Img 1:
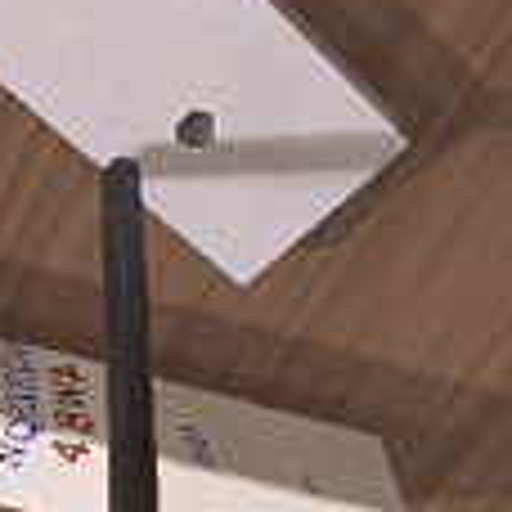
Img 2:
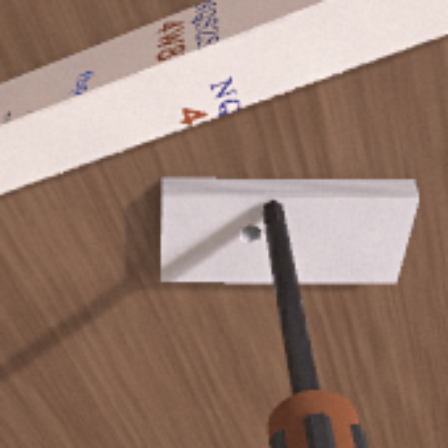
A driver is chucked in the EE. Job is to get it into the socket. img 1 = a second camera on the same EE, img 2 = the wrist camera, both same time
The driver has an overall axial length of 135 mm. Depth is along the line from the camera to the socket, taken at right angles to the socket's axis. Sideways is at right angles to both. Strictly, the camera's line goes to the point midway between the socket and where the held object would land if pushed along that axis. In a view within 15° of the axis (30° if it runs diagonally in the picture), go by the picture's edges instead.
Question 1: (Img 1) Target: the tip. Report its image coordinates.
[121, 172]
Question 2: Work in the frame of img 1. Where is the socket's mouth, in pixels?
[197, 130]
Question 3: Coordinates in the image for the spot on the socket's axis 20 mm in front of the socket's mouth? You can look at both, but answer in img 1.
[222, 217]
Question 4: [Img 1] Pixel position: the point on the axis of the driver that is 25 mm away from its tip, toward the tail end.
[126, 301]
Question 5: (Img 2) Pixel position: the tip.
[272, 208]
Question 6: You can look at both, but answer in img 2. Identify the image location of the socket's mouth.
[250, 234]
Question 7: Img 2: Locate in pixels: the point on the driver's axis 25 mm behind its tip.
[282, 264]
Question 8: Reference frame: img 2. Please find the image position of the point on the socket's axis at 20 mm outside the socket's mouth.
[255, 286]
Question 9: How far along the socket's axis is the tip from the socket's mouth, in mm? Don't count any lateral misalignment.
2 mm
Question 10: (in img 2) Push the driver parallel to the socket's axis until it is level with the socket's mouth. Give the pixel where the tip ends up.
[271, 203]
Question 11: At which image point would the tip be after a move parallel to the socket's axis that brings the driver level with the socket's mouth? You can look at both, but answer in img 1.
[119, 163]
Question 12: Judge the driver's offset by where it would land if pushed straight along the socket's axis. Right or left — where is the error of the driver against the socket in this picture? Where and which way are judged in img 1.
Left
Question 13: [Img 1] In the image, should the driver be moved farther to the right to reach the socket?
Yes
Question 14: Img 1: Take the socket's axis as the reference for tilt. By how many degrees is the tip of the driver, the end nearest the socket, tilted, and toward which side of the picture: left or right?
6° to the right
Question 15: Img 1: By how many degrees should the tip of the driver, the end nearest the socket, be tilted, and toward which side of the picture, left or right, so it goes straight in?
6° to the left
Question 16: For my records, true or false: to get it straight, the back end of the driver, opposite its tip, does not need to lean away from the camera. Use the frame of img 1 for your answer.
True
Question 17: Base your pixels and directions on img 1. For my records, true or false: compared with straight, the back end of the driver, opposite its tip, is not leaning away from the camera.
False
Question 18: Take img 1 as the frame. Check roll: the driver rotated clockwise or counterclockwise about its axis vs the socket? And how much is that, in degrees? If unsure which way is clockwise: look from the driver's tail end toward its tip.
Unclear from this view: somewhere between 19° clockwise and 9° counterclockwise. A closer look or another angle would help.
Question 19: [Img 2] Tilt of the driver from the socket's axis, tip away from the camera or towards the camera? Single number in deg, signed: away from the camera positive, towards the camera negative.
7
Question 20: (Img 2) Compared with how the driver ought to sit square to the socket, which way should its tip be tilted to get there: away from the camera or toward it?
Toward it
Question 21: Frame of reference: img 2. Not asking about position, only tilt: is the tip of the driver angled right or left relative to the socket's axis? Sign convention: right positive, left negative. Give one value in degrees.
-1
